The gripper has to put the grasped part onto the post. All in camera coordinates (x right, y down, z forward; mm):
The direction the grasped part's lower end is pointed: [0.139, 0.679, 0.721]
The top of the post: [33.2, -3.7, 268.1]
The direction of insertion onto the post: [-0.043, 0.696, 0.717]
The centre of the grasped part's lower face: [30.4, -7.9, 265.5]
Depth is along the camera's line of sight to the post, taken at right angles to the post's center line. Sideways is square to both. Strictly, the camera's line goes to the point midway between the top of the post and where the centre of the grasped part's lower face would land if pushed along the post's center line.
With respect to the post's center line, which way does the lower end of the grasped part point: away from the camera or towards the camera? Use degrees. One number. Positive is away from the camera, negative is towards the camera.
+3
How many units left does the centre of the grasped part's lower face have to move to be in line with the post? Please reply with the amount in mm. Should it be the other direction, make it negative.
-3.3
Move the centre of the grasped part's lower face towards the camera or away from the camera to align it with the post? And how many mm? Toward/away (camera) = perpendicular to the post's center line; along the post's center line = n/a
towards, 0.6 mm
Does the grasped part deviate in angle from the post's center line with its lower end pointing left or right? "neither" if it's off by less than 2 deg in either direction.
right
